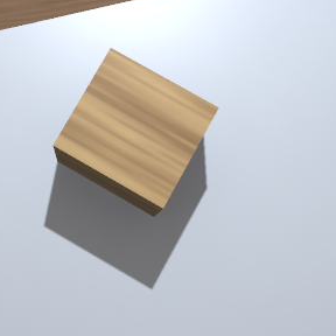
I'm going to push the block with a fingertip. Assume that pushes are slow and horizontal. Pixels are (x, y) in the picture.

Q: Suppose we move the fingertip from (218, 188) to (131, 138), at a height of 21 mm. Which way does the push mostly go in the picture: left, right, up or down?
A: left

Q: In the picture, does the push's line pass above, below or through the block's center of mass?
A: Through it

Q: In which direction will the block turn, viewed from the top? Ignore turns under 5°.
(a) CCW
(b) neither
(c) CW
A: b
